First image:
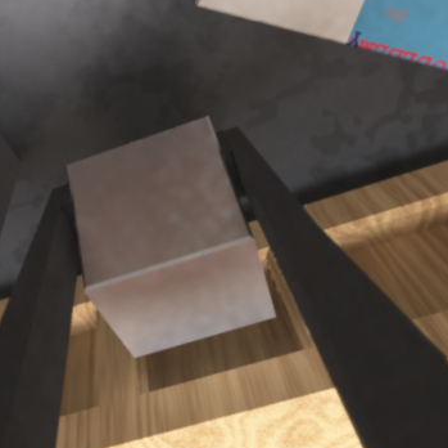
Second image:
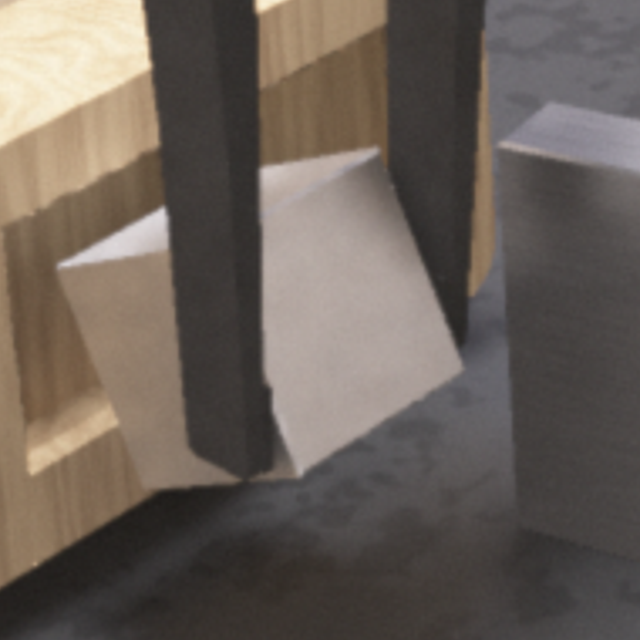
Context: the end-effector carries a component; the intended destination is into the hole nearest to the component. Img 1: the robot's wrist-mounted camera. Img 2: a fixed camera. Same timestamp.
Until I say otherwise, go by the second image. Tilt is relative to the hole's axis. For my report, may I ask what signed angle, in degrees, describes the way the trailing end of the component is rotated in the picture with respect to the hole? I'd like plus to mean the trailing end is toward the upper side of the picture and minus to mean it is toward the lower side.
+18°
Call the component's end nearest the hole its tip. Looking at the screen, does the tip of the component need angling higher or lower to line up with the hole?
Higher
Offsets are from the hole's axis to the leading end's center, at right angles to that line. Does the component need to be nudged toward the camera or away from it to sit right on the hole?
Toward it
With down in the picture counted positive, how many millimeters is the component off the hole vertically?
0.8 mm
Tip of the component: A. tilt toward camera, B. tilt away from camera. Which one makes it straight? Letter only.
A
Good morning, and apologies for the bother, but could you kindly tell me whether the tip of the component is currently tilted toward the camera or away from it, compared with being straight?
Away
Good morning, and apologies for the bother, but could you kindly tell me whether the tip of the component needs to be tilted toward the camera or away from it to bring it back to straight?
Toward
